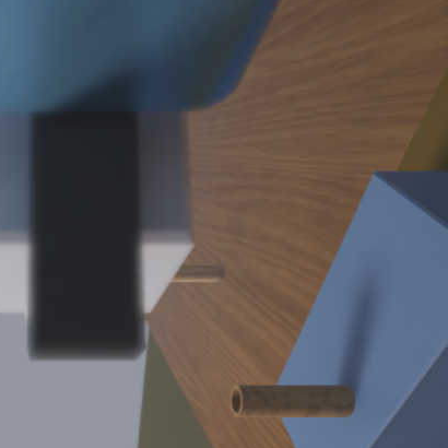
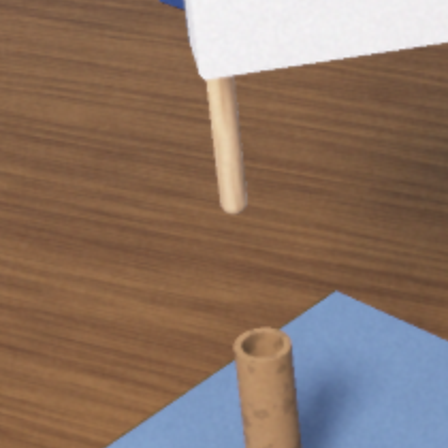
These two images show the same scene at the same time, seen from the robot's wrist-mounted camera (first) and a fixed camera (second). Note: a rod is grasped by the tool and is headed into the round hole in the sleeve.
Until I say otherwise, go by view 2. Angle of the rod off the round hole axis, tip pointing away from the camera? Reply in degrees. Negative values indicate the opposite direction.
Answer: 0.0
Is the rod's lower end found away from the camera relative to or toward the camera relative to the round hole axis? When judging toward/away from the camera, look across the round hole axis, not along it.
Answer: Away
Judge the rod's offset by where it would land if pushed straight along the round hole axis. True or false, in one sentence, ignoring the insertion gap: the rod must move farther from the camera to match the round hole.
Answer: False, it must not move farther from the camera.
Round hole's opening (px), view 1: (236, 401)
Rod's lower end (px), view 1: (224, 273)
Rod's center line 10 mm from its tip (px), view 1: (192, 273)
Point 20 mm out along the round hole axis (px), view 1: (171, 401)
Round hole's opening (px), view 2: (262, 344)
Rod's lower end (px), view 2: (235, 212)
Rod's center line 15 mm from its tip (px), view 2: (227, 143)
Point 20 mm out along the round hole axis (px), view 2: (251, 245)
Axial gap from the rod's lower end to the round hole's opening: 1.9 mm
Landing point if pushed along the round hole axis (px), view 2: (236, 221)
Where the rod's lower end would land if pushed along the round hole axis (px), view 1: (230, 273)
